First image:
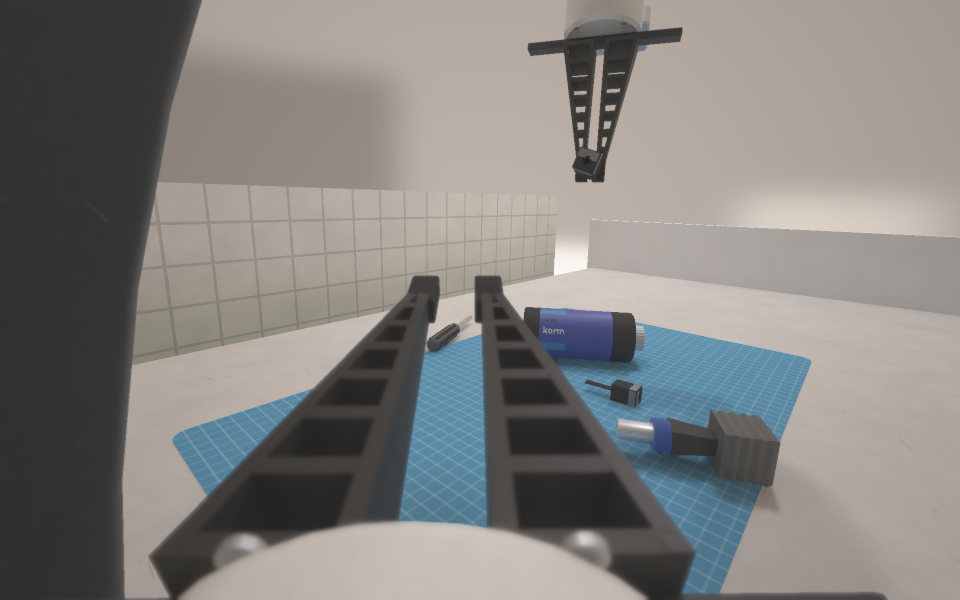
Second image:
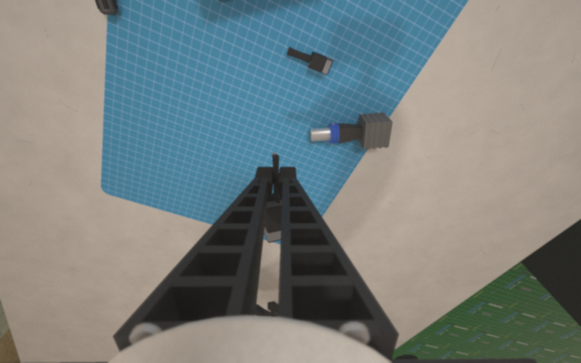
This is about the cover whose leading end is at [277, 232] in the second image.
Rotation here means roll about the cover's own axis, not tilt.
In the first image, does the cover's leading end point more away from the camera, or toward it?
Toward
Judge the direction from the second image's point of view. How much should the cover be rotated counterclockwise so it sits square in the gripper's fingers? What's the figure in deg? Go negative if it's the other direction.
-19
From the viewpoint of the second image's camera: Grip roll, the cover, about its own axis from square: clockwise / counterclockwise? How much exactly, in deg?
Counterclockwise, 19 degrees
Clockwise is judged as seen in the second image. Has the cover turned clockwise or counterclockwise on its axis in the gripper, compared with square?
Counterclockwise
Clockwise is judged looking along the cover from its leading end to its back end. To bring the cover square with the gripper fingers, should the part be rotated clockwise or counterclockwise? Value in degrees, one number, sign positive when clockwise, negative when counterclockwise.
-19
